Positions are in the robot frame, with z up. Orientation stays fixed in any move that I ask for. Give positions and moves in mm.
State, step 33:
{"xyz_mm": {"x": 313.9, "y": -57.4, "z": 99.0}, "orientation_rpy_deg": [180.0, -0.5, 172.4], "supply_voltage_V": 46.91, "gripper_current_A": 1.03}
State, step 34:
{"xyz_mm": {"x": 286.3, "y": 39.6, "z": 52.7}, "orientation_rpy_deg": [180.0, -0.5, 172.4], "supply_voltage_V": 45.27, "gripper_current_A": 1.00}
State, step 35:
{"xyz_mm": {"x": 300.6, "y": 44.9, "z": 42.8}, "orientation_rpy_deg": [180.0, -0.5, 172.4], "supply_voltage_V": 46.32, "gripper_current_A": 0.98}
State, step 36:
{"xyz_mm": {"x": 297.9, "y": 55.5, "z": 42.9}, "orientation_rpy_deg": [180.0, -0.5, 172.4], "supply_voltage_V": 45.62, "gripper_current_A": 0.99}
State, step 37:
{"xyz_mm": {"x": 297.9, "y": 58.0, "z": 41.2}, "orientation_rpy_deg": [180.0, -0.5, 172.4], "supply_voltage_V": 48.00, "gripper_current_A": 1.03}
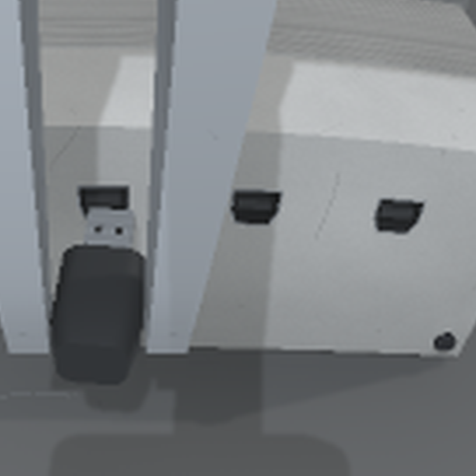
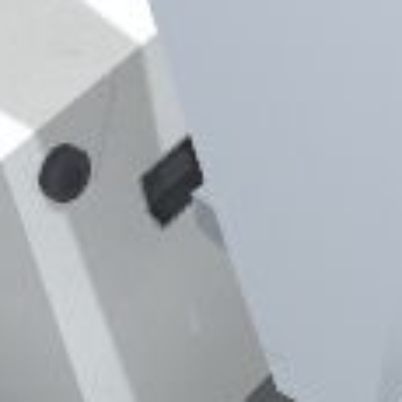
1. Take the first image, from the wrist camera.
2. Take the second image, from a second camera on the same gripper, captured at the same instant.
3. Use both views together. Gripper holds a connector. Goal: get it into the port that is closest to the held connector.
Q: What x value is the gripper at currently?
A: 297.9 mm
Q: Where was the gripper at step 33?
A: {"x": 313.9, "y": -57.4, "z": 99.0}
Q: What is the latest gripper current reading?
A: 1.03 A
